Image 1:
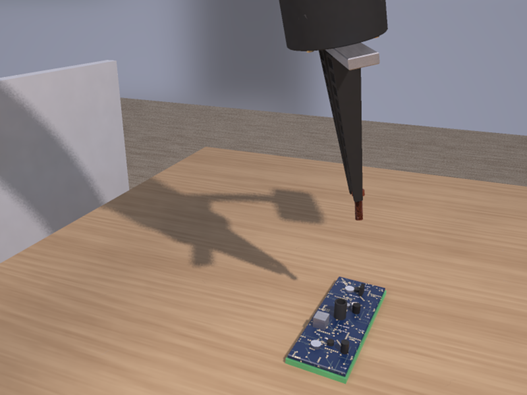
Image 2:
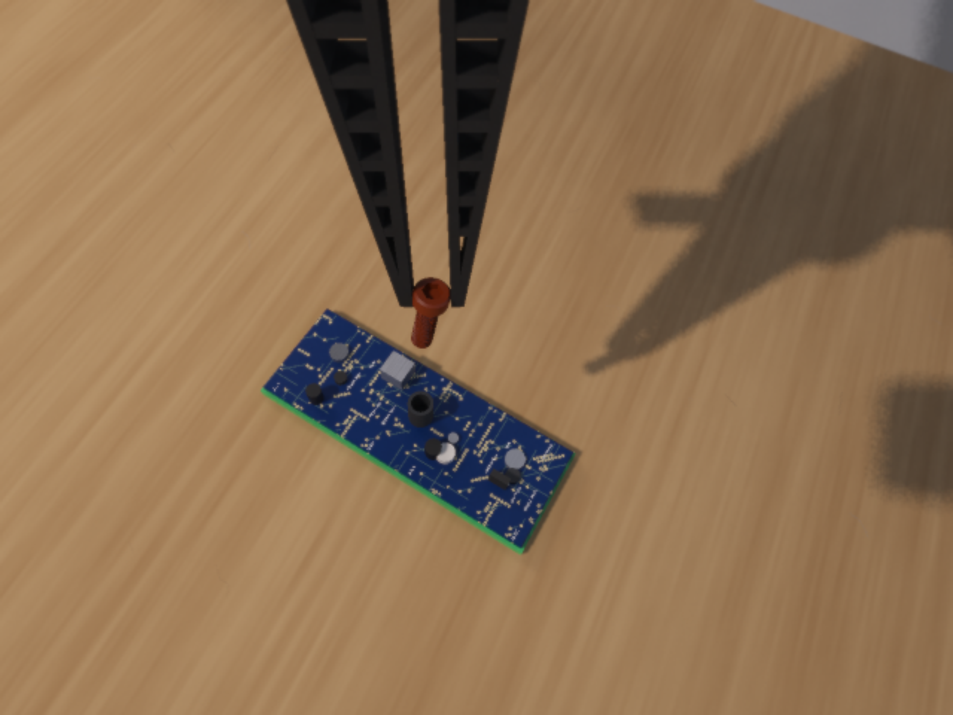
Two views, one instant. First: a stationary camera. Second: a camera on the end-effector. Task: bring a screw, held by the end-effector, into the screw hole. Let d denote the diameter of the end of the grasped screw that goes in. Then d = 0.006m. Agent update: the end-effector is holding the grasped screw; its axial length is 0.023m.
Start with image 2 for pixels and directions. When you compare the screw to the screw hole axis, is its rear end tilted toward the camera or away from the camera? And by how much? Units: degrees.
Away, 5°
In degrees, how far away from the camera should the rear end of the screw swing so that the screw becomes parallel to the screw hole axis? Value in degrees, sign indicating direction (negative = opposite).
-5
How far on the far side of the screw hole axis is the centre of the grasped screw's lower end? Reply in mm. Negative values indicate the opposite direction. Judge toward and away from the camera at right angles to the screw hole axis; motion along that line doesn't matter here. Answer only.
-8.6
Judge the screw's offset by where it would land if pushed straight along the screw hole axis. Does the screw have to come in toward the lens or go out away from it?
out
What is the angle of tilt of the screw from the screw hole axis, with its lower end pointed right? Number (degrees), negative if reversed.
-7
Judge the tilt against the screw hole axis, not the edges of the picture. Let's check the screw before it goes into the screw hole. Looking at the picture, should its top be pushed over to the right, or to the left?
Left
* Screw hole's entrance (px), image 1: (341, 301)
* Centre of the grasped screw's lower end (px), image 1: (359, 219)
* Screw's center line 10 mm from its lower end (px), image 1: (358, 206)
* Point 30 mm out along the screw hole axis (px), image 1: (343, 268)
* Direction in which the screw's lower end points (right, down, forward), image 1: [0.08, 0.96, 0.28]
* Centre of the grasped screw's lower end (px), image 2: (421, 339)
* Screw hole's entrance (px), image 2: (420, 403)
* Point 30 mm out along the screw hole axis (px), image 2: (420, 371)
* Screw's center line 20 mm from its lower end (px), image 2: (431, 298)
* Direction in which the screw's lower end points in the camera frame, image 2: [-0.18, 0.50, 0.85]
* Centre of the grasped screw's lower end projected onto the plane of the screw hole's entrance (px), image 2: (422, 424)
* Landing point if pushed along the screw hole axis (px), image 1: (351, 300)
